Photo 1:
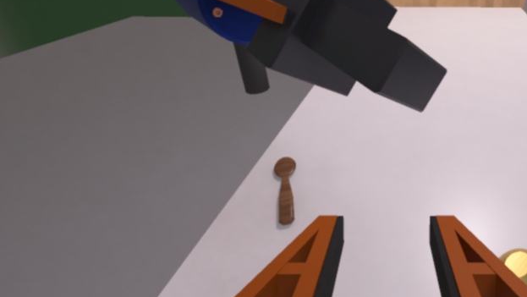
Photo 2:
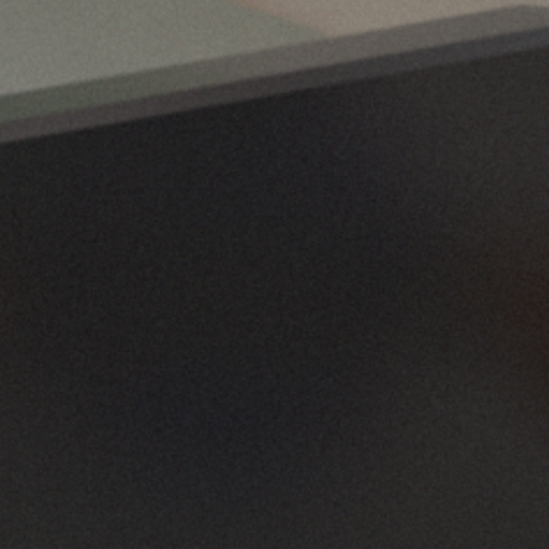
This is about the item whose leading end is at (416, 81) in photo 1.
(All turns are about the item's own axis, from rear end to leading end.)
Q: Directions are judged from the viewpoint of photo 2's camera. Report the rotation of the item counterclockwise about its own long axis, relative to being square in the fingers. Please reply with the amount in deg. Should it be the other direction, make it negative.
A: 10
